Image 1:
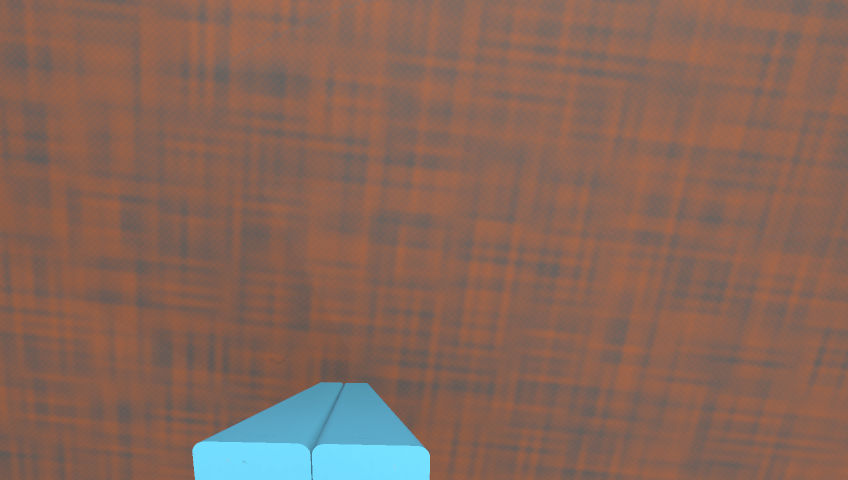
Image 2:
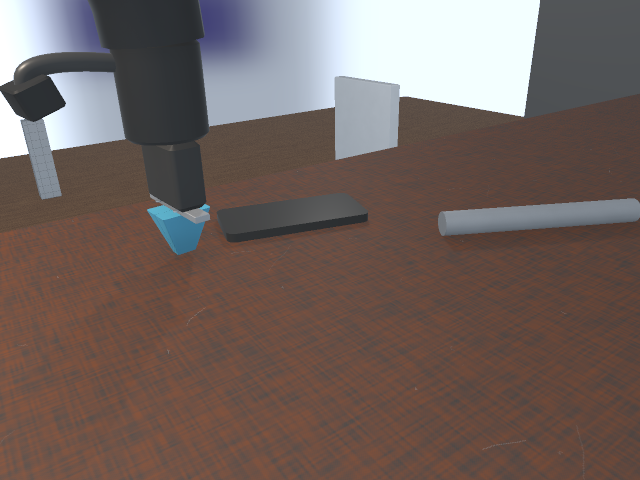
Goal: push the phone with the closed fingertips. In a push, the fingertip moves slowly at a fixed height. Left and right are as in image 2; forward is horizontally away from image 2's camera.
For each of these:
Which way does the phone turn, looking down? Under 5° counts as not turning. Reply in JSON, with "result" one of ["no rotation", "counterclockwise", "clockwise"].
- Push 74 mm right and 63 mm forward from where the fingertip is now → {"result": "no rotation"}
